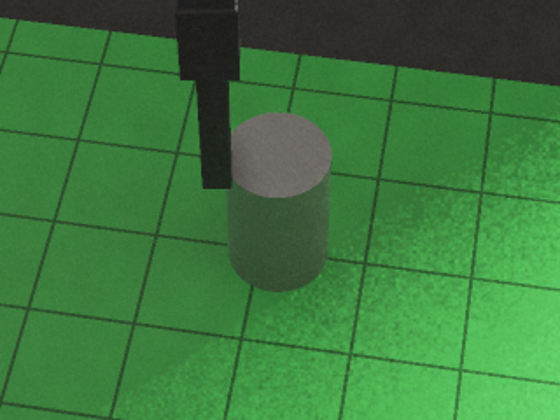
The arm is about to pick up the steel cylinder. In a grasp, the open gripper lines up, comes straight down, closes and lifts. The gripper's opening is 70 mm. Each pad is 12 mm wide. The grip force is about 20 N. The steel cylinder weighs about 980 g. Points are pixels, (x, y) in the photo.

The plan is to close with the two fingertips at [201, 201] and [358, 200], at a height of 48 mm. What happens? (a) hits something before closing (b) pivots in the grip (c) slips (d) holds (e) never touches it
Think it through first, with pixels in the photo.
Way in: clear.
The fingers overlap it by 26 mm from their tips.
Width at the pads: 46 mm
Once gripped, the pads press on it head-on.
Weight: about 980 g
Center of mass: [277, 203], 7 mm horizontally from the middle of where it's gripped
The pads can hold that.
Answer: d
